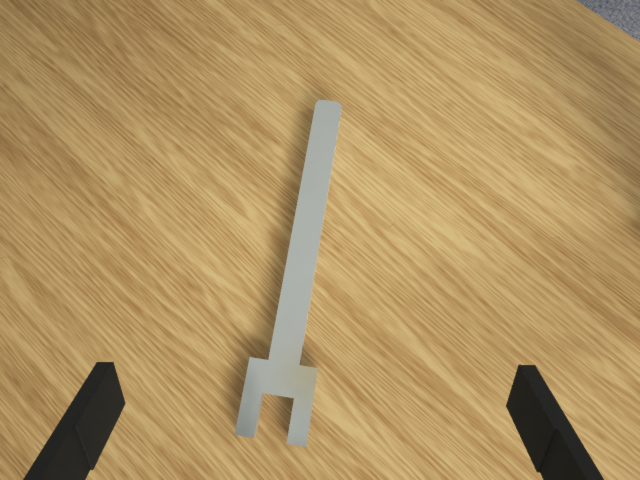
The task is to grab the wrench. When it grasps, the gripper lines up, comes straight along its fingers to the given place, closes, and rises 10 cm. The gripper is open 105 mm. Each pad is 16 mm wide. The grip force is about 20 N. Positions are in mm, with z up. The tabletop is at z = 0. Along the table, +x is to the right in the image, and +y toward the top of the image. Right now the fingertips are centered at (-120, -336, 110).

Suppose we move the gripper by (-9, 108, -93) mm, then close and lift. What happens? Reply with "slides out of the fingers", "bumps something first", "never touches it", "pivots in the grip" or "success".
never touches it

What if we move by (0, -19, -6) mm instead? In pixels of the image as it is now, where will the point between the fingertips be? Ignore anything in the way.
(316, 457)

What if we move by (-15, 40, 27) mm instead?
(254, 206)
